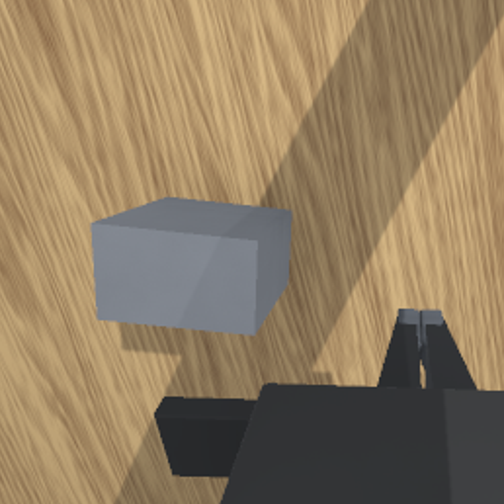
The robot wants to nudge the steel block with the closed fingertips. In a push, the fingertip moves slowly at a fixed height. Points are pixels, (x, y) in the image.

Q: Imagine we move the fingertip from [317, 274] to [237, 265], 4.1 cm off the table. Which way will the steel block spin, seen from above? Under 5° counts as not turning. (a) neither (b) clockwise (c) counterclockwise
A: a

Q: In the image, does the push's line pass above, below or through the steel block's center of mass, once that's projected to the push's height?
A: Through it

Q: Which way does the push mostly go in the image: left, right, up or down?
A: left
